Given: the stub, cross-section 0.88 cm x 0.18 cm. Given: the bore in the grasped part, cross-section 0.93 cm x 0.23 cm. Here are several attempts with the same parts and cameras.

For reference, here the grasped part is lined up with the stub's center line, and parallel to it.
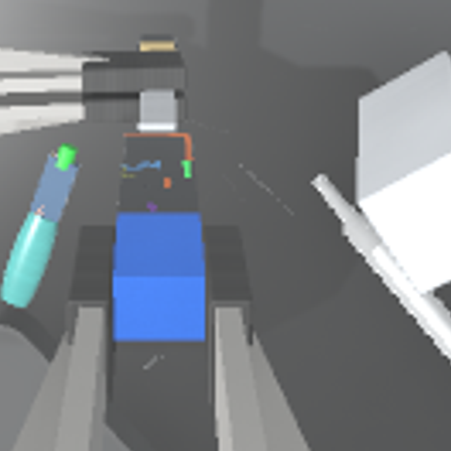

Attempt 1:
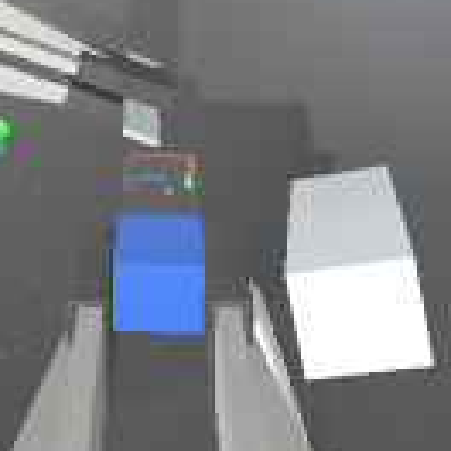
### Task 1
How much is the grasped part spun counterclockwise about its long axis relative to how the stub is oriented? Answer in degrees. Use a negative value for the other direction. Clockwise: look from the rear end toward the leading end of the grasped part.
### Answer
22
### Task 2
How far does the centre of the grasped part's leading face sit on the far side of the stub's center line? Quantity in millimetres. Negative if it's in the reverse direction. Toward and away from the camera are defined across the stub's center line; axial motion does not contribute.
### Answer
2.8
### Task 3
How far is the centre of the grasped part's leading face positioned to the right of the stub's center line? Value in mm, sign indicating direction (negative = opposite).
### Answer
4.5
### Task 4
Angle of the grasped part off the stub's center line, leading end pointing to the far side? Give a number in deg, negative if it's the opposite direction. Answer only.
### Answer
4
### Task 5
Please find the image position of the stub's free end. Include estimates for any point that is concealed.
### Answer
(141, 138)
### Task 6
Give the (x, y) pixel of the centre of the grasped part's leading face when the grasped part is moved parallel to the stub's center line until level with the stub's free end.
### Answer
(160, 149)
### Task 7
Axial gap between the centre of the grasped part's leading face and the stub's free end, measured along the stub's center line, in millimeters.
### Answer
14.1 mm
